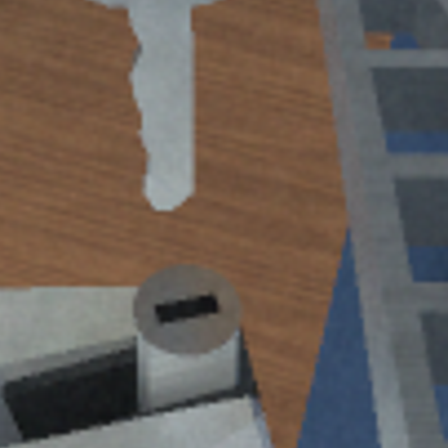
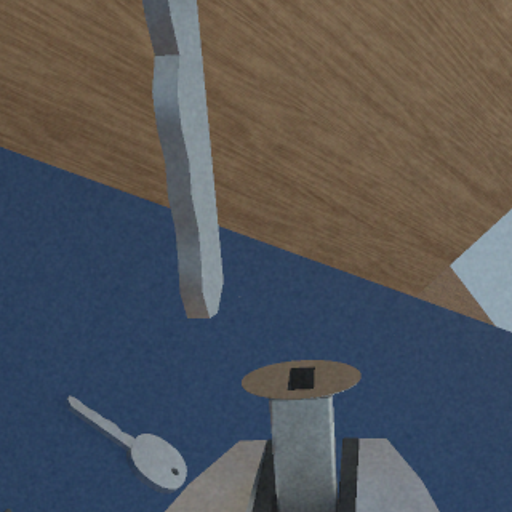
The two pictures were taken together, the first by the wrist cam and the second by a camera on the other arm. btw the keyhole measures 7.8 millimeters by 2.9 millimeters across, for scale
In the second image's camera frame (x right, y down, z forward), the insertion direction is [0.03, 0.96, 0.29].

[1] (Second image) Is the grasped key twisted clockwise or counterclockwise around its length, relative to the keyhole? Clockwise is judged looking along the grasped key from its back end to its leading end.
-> Clockwise

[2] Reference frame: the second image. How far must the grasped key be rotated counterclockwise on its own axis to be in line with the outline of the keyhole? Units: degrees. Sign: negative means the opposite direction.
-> 13

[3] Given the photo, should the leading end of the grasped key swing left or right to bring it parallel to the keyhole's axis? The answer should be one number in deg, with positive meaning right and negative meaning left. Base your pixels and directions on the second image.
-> 0

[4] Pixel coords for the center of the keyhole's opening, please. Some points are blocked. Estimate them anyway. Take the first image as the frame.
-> [187, 308]

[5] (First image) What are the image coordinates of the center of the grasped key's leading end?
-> [163, 202]

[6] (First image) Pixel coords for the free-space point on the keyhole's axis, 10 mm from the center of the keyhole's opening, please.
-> [187, 253]

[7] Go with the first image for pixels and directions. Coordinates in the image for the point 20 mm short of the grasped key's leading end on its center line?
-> [160, 82]

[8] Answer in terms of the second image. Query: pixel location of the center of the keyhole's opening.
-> [301, 378]

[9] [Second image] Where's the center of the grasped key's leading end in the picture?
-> [202, 315]

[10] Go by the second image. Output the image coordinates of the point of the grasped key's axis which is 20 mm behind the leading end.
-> [182, 122]

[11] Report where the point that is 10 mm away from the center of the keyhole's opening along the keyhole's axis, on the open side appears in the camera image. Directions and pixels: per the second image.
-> [296, 291]

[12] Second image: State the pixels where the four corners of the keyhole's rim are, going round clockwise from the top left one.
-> [290, 368], [314, 367], [313, 389], [287, 390]

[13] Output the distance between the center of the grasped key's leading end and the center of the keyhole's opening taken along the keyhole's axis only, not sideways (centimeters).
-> 0.79

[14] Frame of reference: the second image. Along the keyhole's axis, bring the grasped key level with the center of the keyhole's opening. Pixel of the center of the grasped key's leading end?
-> [209, 384]

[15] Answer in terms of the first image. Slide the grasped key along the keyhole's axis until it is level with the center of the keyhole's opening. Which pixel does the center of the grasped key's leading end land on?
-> [163, 245]

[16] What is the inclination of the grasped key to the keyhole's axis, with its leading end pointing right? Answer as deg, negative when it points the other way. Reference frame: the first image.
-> 1
